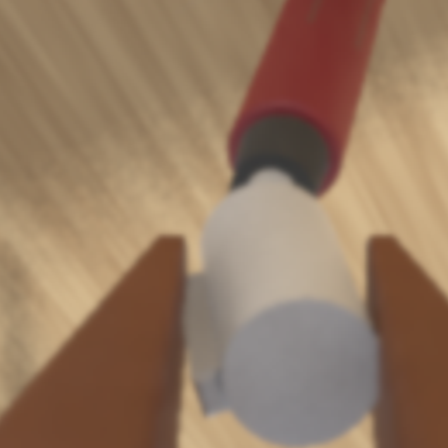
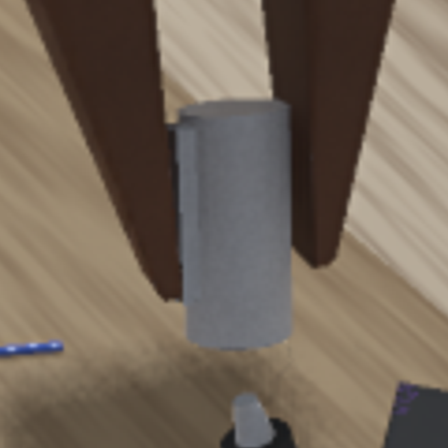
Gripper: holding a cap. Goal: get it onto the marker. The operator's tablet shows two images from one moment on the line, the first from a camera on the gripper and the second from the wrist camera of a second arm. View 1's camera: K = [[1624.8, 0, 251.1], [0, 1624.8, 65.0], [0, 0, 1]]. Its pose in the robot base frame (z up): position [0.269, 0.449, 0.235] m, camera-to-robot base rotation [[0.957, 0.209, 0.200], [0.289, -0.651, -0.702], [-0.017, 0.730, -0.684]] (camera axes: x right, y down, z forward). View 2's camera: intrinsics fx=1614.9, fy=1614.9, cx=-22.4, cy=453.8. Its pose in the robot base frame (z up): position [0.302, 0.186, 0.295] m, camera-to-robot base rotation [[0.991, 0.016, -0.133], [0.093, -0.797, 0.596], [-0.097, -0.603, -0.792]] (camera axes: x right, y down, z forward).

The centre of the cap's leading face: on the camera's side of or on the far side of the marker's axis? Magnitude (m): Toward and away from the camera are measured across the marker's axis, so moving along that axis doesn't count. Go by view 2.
Far side, 0.0018 m
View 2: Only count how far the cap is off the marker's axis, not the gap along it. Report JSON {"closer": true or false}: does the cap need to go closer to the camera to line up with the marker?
{"closer": true}
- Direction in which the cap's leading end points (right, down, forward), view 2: [0.08, 0.93, 0.35]
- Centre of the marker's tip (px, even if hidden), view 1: (263, 217)
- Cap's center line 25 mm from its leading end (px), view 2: (234, 139)
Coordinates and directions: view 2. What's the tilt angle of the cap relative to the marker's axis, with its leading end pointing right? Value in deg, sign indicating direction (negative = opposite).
-13
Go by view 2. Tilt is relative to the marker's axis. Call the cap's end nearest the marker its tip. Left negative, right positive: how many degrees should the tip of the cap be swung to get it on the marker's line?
13°
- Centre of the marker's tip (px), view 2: (244, 399)
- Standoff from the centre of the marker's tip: 0.0084 m
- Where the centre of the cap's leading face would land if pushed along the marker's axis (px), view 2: (254, 390)
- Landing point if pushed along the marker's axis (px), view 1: (279, 206)
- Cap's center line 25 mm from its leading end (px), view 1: (297, 353)
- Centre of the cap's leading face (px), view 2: (238, 335)
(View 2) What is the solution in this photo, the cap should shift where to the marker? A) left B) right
A
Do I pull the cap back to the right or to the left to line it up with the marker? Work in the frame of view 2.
left
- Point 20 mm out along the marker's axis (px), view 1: (229, 318)
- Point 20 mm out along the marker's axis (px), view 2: (207, 264)
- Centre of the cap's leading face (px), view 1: (267, 245)
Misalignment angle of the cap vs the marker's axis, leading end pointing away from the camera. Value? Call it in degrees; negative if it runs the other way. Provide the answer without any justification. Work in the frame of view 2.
-10
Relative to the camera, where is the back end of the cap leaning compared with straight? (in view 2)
Away from the camera
